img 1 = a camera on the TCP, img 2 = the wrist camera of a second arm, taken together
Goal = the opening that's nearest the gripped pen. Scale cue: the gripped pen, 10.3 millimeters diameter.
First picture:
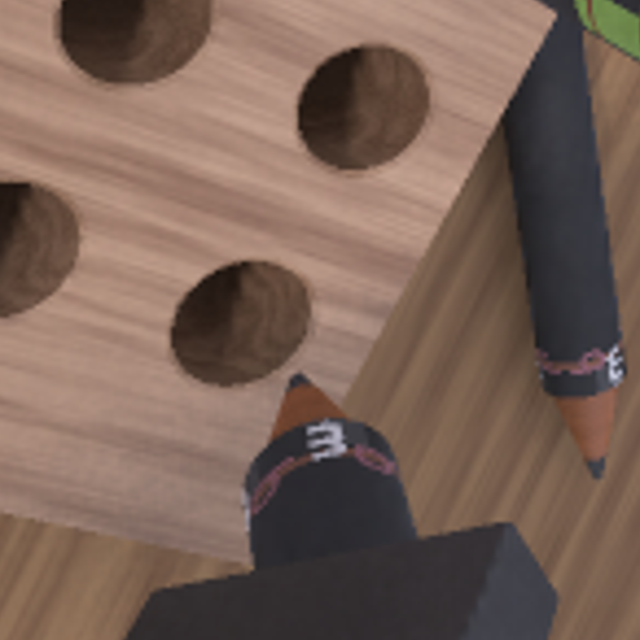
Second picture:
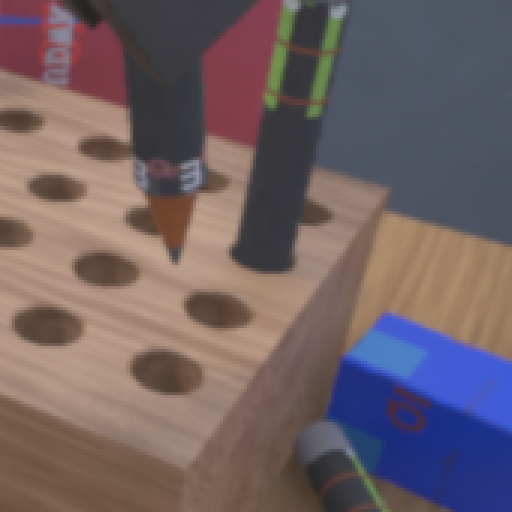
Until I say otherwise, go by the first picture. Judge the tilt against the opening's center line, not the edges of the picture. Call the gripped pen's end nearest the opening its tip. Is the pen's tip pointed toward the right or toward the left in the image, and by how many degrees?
Toward the right, 12°

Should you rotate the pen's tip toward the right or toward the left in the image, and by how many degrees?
Toward the left, 12°

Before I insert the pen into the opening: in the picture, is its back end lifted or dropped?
Dropped

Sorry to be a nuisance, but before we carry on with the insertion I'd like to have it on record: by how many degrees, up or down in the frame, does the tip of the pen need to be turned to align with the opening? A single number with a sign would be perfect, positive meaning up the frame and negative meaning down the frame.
-3°

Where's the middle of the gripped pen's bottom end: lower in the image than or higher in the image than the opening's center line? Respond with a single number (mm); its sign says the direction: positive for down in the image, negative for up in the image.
-3.1

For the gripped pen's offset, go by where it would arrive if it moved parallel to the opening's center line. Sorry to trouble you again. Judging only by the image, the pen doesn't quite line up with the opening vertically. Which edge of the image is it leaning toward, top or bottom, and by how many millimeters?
Top, 3.1 mm
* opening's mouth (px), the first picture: [244, 326]
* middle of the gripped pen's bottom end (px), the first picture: [297, 378]
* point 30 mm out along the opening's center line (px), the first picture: [368, 482]
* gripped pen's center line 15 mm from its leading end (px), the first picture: [321, 484]
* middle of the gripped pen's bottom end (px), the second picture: [175, 262]
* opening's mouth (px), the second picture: [167, 369]
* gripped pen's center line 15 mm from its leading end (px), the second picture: [170, 175]
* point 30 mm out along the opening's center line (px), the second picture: [198, 196]
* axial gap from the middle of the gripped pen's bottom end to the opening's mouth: 17.3 mm
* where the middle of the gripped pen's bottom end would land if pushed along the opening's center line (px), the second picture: [158, 357]
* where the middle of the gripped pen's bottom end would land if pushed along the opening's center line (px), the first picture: [231, 296]
